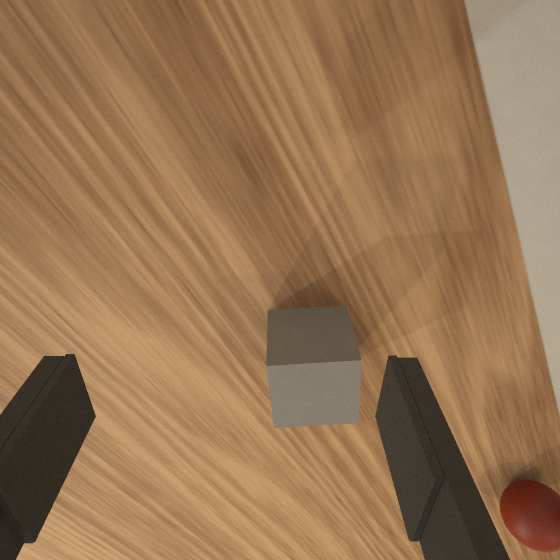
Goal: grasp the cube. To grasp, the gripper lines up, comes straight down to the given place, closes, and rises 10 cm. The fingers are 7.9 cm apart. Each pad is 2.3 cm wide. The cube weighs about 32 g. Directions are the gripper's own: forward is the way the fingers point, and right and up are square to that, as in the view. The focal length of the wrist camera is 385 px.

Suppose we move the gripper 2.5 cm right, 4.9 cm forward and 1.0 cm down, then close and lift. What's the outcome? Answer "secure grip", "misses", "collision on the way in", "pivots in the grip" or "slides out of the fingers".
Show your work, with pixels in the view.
Open fingertips: (210, 310) and (410, 311)
Their height above the table: 0.9 cm
Way in: clear.
The fingers overlap it by 2.4 cm from their tips.
Width at the pads: 3.3 cm
Once gripped, the pads press on it head-on.
Weight: about 32 g
Center of mass: (311, 364), 1.5 cm horizontally from the middle of where it's gripped
The pads can hold that.
Answer: secure grip

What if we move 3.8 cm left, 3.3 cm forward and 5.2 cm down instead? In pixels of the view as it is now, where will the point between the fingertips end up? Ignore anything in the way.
(154, 414)
